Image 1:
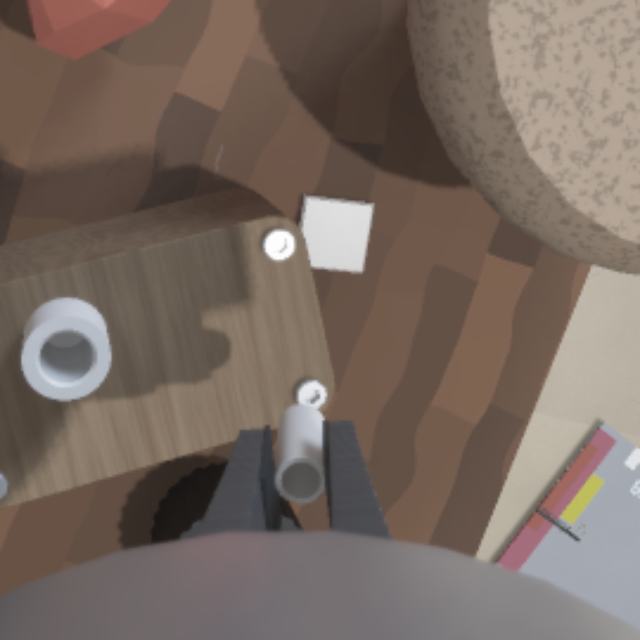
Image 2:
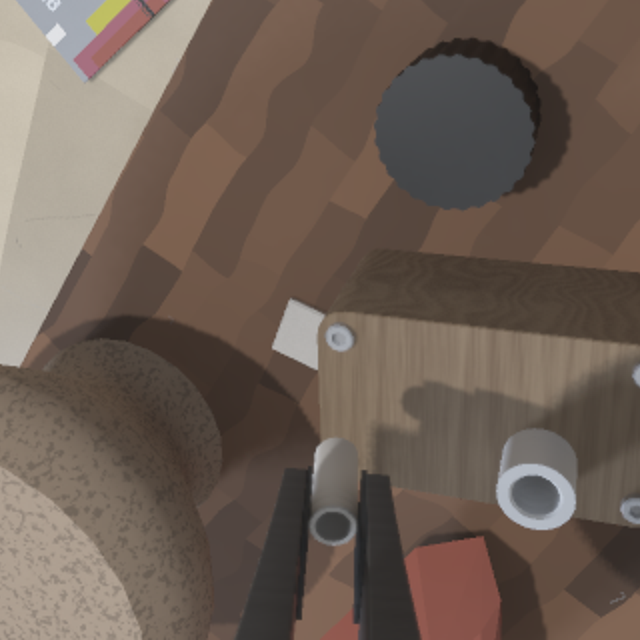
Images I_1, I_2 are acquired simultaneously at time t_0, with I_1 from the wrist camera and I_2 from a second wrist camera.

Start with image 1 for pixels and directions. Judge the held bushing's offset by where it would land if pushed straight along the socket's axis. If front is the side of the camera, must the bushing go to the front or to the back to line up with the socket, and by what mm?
To the front, 19 mm.
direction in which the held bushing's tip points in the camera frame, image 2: [0.02, -0.30, 0.95]
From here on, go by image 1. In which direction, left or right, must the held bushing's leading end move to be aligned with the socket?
left
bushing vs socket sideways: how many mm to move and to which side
33 mm, left
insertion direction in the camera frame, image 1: [-0.22, -0.16, 0.96]
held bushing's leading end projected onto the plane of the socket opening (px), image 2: (362, 401)
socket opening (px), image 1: (66, 358)
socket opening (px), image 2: (535, 497)
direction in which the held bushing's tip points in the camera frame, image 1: [0.03, -0.21, 0.98]
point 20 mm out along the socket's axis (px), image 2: (527, 572)
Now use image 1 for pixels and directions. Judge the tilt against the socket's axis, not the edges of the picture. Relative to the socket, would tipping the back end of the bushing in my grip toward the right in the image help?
Yes
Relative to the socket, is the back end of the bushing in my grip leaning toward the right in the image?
No
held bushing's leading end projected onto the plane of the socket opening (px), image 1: (277, 388)
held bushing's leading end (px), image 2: (336, 455)
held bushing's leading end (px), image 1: (301, 426)
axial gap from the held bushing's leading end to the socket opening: 18 mm
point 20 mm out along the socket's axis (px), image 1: (69, 400)
